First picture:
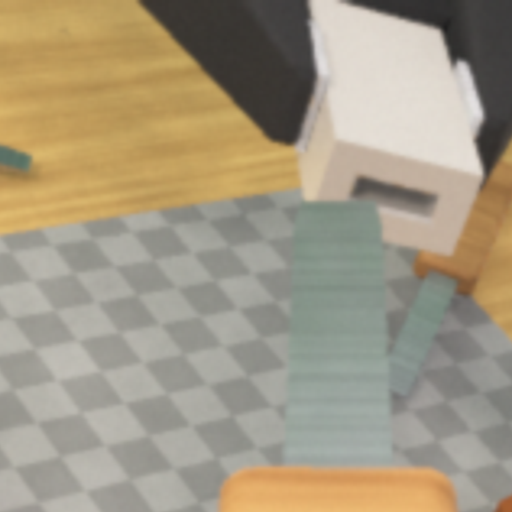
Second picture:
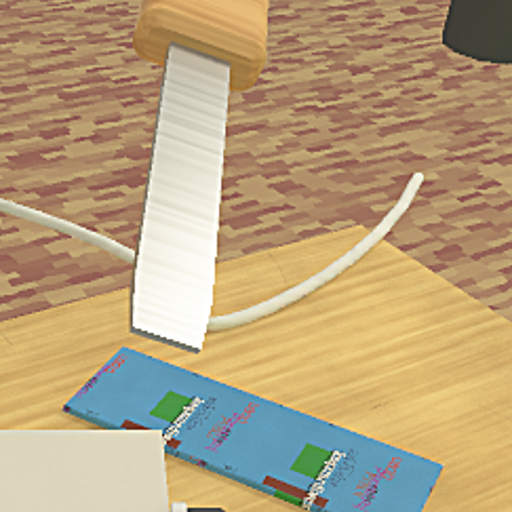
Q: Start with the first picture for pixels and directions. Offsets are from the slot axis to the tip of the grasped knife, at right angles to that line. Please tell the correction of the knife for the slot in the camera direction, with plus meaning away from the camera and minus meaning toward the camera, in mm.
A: +10.7 mm
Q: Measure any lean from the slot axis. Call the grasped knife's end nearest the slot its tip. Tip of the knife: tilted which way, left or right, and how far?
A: 4° to the right
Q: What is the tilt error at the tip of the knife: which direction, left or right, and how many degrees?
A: Right, 4°
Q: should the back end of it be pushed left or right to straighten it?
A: right
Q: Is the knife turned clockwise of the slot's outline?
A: No.
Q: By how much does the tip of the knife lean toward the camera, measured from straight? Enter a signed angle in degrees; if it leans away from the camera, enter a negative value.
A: -9°
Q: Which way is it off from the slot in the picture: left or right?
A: Left
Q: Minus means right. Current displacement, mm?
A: 7.0 mm
